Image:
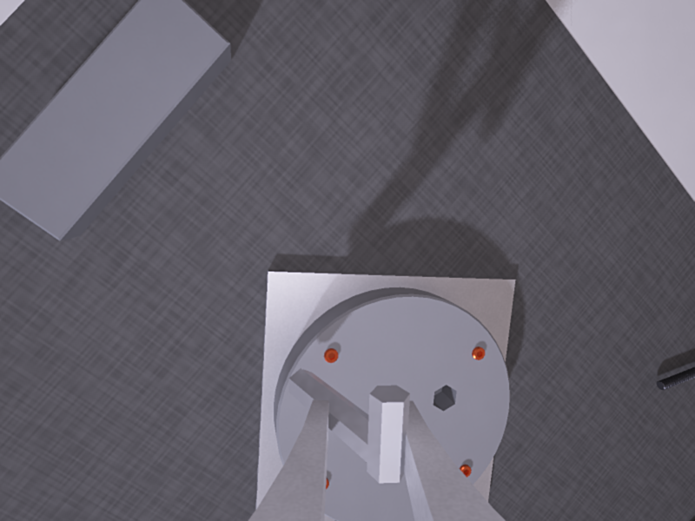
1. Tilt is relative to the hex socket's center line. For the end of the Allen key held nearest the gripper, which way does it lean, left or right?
right
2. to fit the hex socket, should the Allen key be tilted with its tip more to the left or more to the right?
right
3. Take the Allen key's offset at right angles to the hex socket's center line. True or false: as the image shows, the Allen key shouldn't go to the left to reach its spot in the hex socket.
True
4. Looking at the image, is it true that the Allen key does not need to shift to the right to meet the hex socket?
No
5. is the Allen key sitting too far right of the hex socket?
no
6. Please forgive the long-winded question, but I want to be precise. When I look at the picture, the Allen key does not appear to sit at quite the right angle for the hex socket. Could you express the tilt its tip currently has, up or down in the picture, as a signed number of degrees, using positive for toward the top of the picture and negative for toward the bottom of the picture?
+2.7°
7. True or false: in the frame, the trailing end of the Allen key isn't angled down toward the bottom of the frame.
False
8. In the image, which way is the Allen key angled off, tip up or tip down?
Tip up
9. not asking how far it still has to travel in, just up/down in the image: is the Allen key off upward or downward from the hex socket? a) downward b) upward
b
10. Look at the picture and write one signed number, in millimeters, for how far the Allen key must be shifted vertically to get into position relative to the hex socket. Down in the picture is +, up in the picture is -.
+14.3 mm
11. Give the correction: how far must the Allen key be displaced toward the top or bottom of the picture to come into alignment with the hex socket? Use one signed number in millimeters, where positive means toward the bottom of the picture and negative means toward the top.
+14.3 mm
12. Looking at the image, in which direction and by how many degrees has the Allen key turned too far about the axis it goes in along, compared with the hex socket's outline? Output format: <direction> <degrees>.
counterclockwise 4.0
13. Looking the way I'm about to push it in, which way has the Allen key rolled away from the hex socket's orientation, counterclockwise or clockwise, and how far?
Counterclockwise, 4.0°.
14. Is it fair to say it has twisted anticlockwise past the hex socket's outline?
Yes
